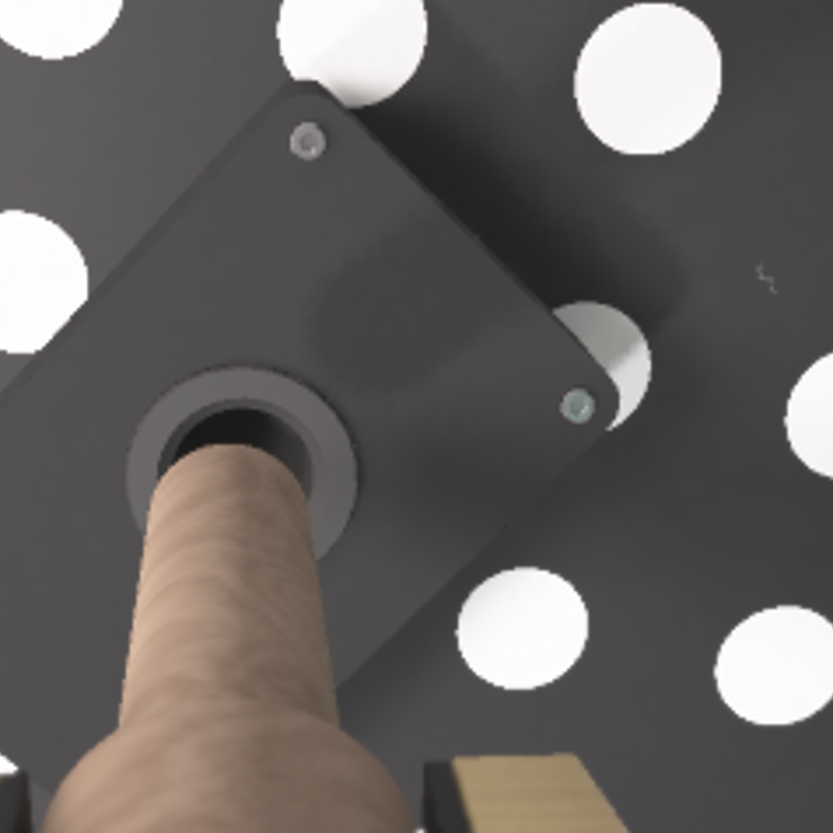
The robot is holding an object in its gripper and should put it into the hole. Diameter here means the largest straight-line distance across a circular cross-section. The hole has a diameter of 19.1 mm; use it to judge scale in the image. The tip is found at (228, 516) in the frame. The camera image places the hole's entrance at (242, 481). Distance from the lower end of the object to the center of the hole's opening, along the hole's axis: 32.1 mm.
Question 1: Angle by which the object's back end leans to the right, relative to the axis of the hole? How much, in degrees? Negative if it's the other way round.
+1
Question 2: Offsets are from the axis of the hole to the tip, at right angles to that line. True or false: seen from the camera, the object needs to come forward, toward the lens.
False
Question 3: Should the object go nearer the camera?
No
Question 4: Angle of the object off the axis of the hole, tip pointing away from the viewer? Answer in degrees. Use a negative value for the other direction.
+1
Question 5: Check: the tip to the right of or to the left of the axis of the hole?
Left
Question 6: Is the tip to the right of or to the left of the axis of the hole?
Left
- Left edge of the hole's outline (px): (170, 478)
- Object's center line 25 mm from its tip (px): (229, 594)
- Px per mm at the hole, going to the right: 7.5
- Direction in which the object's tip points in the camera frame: [-0.03, -0.35, 0.94]
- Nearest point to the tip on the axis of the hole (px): (240, 564)
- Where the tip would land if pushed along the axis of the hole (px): (232, 438)
